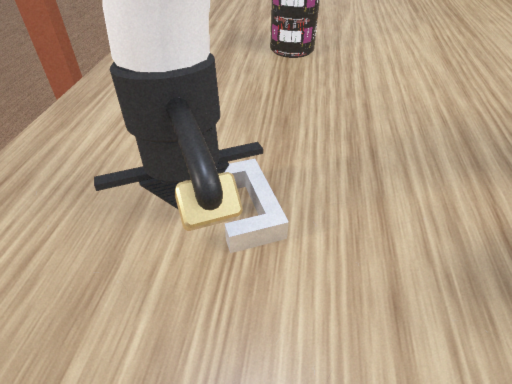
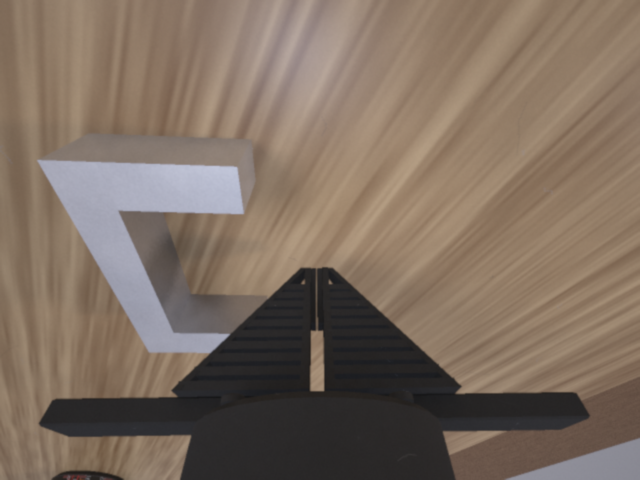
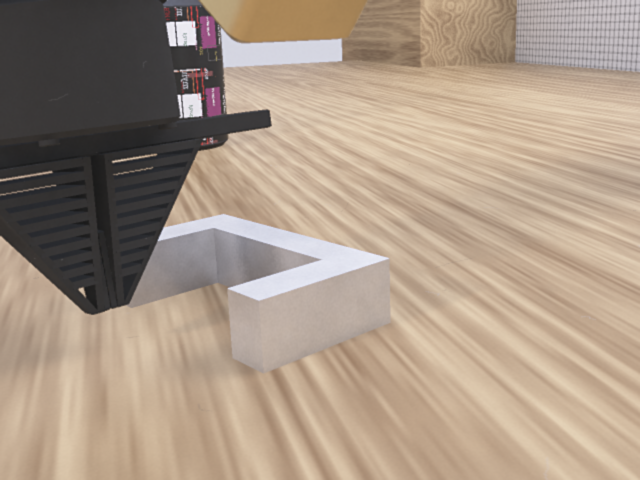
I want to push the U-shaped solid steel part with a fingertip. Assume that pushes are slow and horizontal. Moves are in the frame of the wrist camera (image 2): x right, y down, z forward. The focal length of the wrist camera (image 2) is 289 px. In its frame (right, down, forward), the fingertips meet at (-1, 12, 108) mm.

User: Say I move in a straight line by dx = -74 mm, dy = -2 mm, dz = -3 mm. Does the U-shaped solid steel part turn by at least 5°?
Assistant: No
